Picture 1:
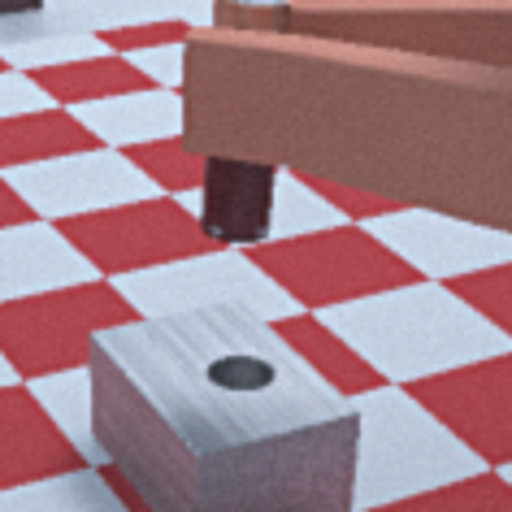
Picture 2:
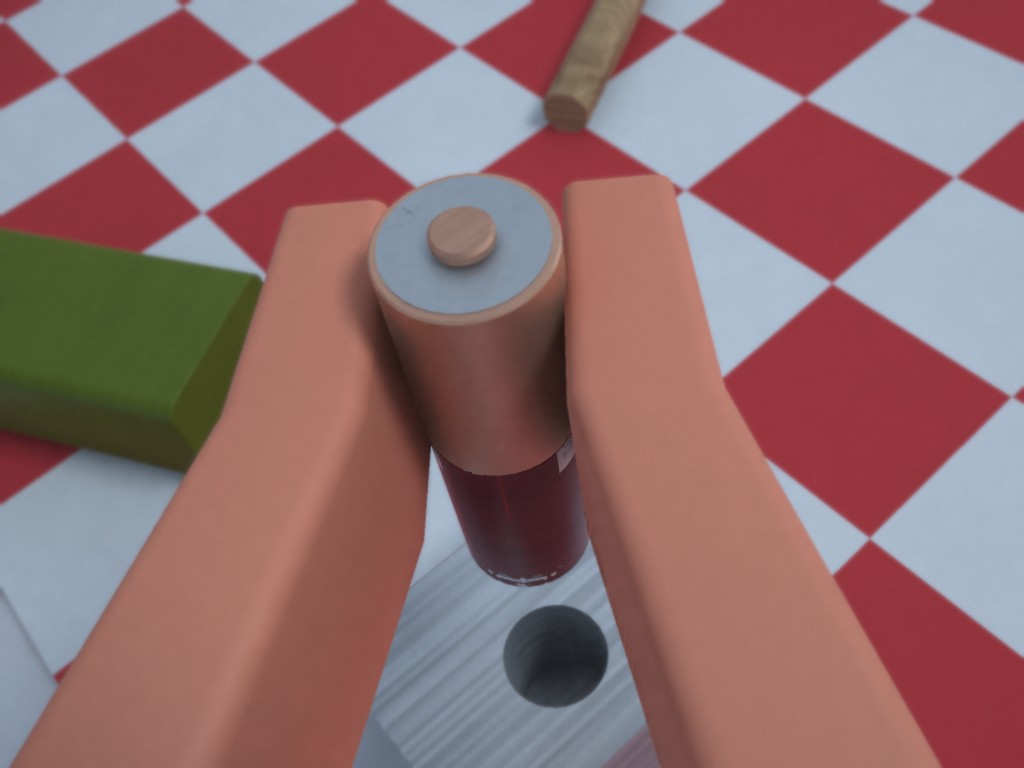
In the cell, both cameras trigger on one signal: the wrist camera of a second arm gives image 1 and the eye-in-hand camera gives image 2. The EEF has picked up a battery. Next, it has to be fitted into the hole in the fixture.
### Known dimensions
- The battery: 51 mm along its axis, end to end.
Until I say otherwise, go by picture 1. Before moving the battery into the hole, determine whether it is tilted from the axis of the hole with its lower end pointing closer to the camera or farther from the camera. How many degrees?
Closer, 1 deg
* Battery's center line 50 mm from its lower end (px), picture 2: x=462, y=241
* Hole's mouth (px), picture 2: x=555, y=654
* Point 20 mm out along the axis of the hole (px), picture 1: x=244, y=290

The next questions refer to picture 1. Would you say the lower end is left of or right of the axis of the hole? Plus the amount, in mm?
Left, 2 mm

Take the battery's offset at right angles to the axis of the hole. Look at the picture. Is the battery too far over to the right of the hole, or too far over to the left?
left
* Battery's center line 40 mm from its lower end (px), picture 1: x=250, y=43

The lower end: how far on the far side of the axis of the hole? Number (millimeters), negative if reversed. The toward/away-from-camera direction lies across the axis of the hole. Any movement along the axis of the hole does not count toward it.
1

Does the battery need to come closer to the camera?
Yes.
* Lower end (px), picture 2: x=528, y=528
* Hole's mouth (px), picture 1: x=241, y=373
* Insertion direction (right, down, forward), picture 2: [0.13, 0.57, 0.81]
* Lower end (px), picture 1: x=234, y=229
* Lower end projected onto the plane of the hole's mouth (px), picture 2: x=556, y=637
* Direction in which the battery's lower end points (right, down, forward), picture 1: [-0.02, 0.87, 0.49]
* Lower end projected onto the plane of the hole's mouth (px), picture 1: x=229, y=370

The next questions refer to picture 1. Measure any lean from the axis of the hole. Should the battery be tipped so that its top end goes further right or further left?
left

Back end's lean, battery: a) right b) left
a
